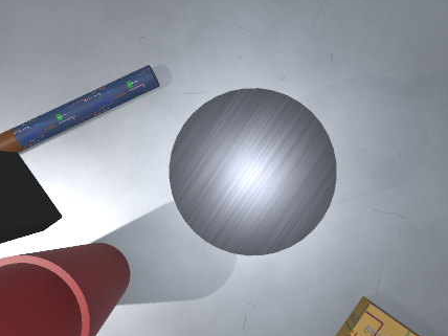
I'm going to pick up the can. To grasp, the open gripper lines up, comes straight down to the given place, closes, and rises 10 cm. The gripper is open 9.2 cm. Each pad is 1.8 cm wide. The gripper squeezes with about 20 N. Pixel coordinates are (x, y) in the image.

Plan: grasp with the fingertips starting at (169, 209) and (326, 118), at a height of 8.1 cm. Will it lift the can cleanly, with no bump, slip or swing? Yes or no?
Yes
